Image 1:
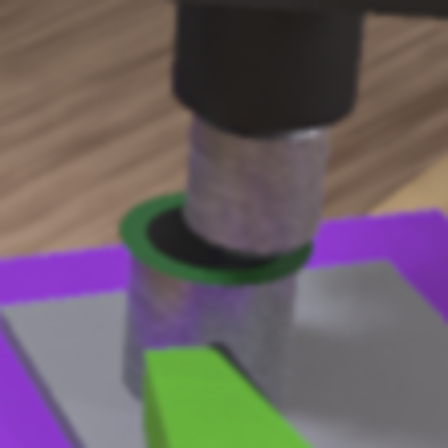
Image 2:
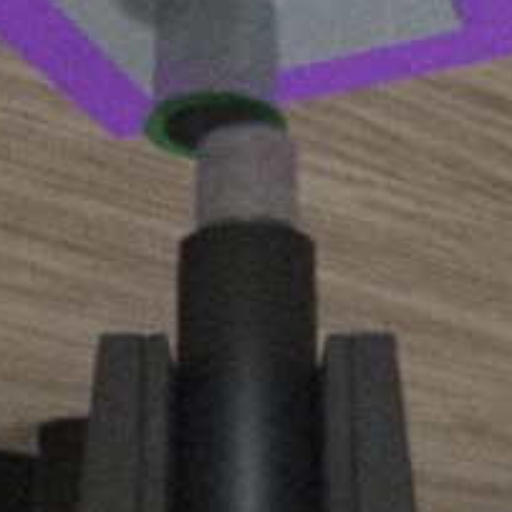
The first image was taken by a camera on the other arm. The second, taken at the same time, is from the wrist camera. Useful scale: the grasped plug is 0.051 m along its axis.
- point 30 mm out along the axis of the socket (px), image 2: (214, 372)
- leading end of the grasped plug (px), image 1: (249, 235)
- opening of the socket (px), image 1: (215, 237)
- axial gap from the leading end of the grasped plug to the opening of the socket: 2 mm
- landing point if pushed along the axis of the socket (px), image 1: (247, 260)
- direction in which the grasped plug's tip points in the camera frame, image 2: [0.00, -0.96, 0.27]
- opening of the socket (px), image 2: (215, 128)
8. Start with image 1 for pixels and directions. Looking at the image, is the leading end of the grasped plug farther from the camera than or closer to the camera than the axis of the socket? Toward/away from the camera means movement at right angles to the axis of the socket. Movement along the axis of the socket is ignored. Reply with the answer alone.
closer
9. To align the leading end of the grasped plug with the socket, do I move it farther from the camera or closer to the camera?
farther
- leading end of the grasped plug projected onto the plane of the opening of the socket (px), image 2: (246, 117)
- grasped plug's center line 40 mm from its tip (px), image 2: (247, 478)
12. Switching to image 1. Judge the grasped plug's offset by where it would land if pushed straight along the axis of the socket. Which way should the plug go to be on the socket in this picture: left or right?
left
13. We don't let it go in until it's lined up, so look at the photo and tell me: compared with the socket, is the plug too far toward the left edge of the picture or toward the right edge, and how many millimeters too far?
Toward the right edge, 3 mm
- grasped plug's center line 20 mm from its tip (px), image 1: (268, 28)
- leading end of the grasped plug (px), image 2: (246, 136)
